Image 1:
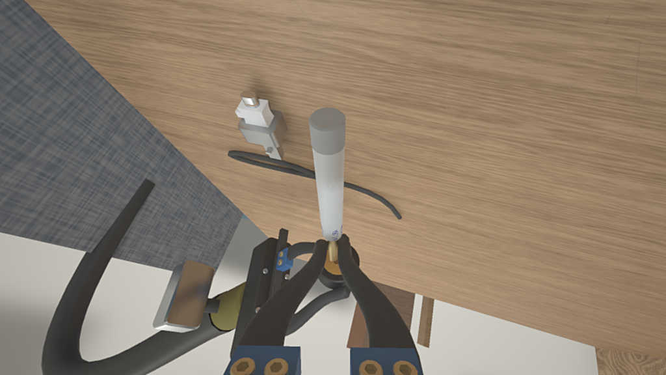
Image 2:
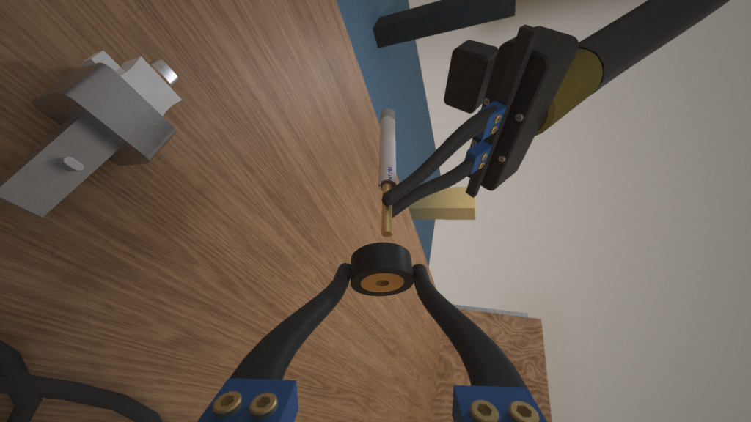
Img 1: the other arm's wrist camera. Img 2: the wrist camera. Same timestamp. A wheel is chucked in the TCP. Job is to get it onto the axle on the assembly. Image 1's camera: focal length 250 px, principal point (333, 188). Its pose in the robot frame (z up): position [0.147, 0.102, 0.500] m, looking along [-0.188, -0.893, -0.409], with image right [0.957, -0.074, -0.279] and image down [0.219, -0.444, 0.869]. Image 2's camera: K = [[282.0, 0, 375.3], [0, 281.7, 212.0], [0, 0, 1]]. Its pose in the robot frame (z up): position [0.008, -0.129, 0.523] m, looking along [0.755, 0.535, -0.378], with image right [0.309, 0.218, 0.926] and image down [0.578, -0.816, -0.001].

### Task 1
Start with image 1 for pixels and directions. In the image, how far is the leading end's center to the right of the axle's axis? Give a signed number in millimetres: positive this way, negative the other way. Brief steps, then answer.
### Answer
Leading end at (337, 260), axle at (333, 257)
Gap along the axis ≈ 12.4 mm
Pushed straight on, it lands at (337, 252)
Its miss has a component of 4.5 px right
Scale that way ≈ 1.58 px/mm
Offset = 4.5 / 1.58 = 2.8 mm
So: 2.8
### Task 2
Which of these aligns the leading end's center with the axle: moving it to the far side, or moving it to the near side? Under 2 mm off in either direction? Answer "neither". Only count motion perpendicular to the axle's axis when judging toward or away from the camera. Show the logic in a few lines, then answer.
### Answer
Image 1: leading end at (337, 260), axle at (333, 257)
Image 2: leading end at (380, 257), axle at (386, 234)
Let g be the gap along the axis, d the offset away from image 1's camera, and s the offset to the right in image 1
s ≈ 2.9 mm
In image 1 it looks 2.1 mm out along the axis: 0.38 g - 0.93 d + 0.02 s = 2.1
In image 2 it looks 12.0 mm out along the axis: 0.84 g - 0.01 d + 0.54 s = 12.0
Solving: g = 12.5 mm, d = 2.9 mm
So: near side
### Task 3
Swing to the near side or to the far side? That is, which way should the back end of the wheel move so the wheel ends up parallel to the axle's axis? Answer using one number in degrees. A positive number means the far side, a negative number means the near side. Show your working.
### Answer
Leading end at (337, 260)
10 mm back along its center line: (337, 266)
If it were straight, that would be at (337, 265)
The difference has a component of 1.1 px to the near side
At about 1.39 px/mm, that's 1.1 / 1.39 = 0.8 mm
Its back end leans asin(0.8 / 10) = 5° that way, so its leading end points to the far side
So: 5
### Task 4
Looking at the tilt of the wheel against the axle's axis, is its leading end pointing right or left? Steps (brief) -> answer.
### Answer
Leading end at (337, 260)
10 mm back along its center line: (337, 266)
If it were straight, that would be at (337, 265)
The difference has a component of 0.6 px left
At about 1.41 px/mm, that's 0.6 / 1.41 = 0.4 mm
Its back end leans asin(0.4 / 10) = 2° that way, so its leading end points right
So: right
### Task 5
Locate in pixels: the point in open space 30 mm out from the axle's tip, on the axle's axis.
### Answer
(334, 273)
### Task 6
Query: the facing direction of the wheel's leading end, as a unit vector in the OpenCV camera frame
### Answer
[0.03, -0.67, -0.75]
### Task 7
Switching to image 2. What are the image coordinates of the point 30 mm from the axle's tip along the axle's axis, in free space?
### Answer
(386, 289)
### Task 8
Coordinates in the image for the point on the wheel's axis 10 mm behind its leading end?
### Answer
(381, 276)
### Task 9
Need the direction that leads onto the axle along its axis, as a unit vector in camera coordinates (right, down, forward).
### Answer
[0.03, -0.80, 0.60]
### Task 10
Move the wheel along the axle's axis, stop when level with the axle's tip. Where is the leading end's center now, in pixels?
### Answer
(381, 236)
